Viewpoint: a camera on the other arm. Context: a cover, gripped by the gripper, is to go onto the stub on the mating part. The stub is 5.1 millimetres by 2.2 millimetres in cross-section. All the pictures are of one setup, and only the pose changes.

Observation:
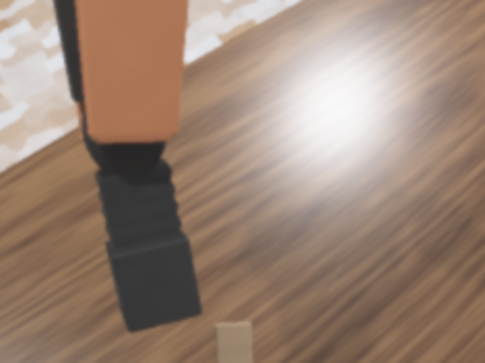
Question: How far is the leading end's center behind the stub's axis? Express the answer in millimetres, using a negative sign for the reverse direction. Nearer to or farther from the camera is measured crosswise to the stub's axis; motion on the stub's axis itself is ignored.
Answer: -2.2
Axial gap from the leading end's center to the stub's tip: 2.2 mm

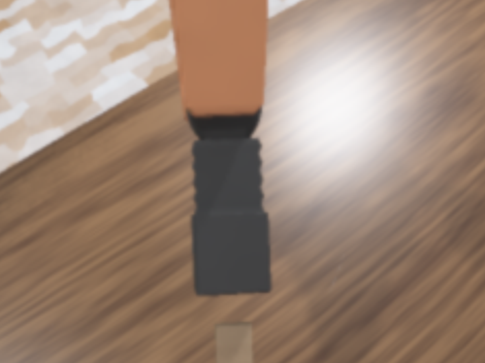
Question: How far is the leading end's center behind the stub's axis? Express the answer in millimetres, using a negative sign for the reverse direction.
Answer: 0.0
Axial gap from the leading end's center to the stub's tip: 4.8 mm

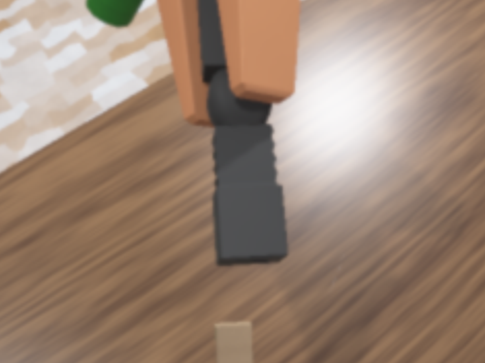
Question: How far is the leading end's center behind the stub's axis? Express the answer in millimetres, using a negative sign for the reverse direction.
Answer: 8.4
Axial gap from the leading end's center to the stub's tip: 8.0 mm

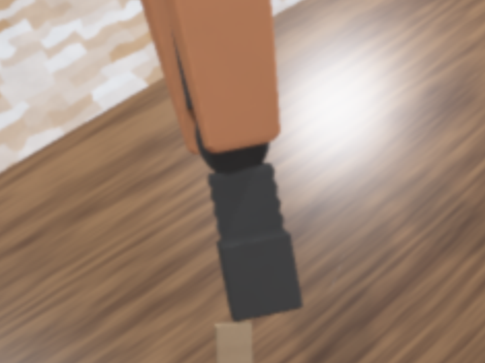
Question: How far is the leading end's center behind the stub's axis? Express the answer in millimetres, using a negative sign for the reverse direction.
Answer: 4.4
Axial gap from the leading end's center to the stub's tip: 1.1 mm
